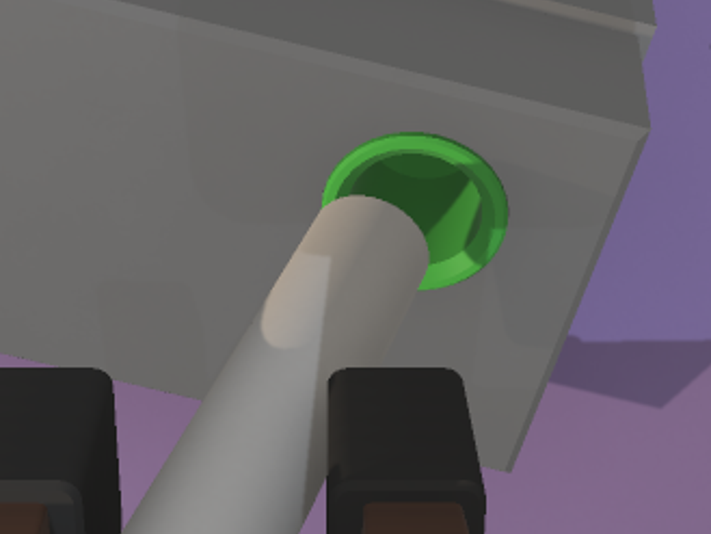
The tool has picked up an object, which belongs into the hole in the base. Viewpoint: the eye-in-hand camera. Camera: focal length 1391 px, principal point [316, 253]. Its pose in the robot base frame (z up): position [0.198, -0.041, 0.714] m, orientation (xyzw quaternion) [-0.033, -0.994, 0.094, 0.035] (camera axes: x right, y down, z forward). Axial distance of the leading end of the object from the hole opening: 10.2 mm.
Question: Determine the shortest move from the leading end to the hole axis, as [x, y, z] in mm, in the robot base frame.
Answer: [-3.5, 2.9, -1.9]

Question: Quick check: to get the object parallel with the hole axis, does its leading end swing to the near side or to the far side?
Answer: far side

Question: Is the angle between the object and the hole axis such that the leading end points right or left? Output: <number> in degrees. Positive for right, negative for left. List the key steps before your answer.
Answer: Leading end at [369, 247]
30 mm back along its center line: [248, 466]
If it were straight, that would be at [334, 473]
The difference has a component of 86.3 px left
At about 12.91 px/mm, that's 86.3 / 12.91 = 6.7 mm
Its back end leans asin(6.7 / 30) = 13° that way, so its leading end points right
=> 13

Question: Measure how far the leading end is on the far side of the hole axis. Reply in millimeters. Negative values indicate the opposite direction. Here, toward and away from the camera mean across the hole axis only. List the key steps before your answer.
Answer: Leading end at [369, 247], hole at [413, 218]
Gap along the axis ≈ 10.2 mm
Pushed straight in, it lands at [379, 188]
Its miss has a component of 25.0 px to the near side
Scale that way ≈ 8.28 px/mm
Offset = 25.0 / 8.28 = 3.0 mm
=> -3.0

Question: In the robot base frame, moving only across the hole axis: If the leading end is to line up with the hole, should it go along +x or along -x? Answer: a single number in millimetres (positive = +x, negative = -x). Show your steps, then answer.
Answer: Move right ≈ 3.8 mm, along [-0.97, 0.21, 0.09]
Move to the far side ≈ 3.0 mm, along [0.08, 0.67, -0.74]
x: 3.8 × -0.97 + 3.0 × 0.08 = -3.4 mm
=> -3.4

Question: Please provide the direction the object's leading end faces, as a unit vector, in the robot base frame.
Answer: [-0.43, -0.67, -0.60]

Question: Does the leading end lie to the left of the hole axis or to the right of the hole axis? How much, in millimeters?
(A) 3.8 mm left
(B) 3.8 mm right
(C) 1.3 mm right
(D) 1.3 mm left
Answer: A

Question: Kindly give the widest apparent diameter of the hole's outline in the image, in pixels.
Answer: 136

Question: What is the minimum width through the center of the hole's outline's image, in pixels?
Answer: 112

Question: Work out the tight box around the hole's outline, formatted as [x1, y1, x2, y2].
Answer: [346, 160, 481, 272]

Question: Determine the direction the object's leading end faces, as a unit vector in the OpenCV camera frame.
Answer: [0.34, -0.57, 0.74]

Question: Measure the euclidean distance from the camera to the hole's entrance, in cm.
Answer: 14.1 cm

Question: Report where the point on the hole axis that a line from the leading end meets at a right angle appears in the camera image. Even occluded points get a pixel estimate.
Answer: [406, 278]

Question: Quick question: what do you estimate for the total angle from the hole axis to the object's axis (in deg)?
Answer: 13
